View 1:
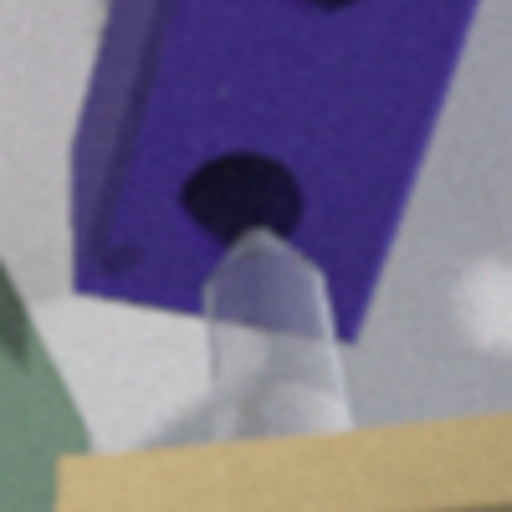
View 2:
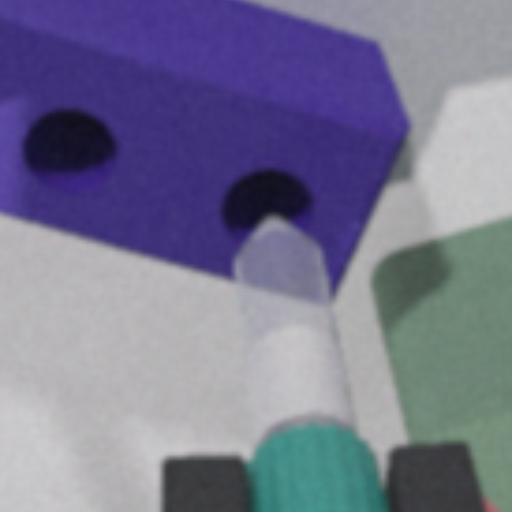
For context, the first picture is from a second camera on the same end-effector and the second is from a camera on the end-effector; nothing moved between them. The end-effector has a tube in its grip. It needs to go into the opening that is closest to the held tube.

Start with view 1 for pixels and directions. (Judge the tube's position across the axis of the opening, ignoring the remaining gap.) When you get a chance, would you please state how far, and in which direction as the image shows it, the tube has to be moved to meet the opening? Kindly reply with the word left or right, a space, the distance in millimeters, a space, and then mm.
left 1.0 mm
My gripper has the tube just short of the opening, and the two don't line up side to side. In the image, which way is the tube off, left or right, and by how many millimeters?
Right, 1.0 mm
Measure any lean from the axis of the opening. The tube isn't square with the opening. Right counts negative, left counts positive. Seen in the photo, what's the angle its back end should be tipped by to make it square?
-2°
